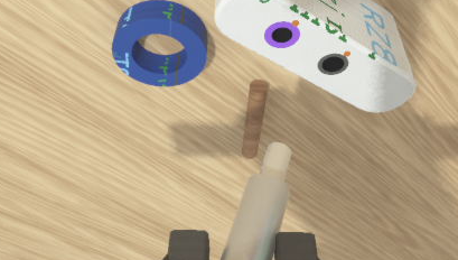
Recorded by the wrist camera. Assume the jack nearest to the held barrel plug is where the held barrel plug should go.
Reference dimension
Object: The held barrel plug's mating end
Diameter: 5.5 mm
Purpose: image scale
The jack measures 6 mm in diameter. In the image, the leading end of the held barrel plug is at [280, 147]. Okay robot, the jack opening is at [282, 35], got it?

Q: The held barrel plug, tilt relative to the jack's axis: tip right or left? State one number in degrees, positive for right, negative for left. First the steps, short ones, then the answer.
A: Tip at [280, 147]
20 mm back along its center line: [257, 224]
If it were straight, that would be at [286, 230]
The difference has a component of 28.8 px left
At about 5.02 px/mm, that's 28.8 / 5.02 = 5.7 mm
Its tail end leans asin(5.7 / 20) = 17° that way, so its tip points right
=> 17
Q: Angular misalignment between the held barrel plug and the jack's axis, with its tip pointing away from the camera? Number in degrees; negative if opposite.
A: 4
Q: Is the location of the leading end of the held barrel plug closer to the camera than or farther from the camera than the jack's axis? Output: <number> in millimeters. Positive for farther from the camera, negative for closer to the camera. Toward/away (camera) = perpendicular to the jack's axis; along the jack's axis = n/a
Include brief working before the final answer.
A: Tip at [280, 147], jack at [282, 35]
Gap along the axis ≈ 40.6 mm
Pushed straight in, it lands at [272, 29]
Its miss has a component of 6.0 px closer to the camera
Scale that way ≈ 2.59 px/mm
Offset = 6.0 / 2.59 = 2.3 mm
=> -2.3
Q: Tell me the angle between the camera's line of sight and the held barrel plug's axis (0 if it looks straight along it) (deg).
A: 54
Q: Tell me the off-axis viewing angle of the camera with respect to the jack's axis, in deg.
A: 42
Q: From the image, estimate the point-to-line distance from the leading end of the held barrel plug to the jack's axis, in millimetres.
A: 3.5
